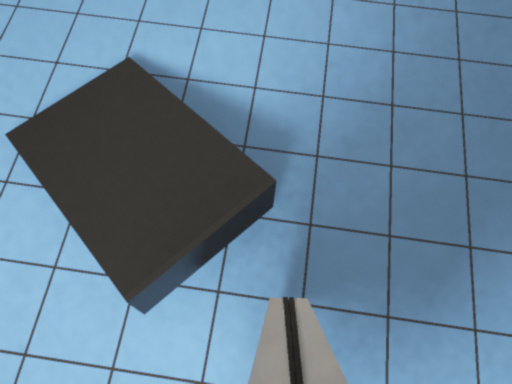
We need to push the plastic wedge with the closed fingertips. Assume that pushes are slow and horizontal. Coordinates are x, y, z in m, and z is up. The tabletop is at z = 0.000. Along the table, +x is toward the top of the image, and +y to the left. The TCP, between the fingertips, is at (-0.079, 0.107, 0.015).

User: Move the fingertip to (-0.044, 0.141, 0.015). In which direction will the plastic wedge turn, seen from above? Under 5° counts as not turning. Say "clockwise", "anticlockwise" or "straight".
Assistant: straight
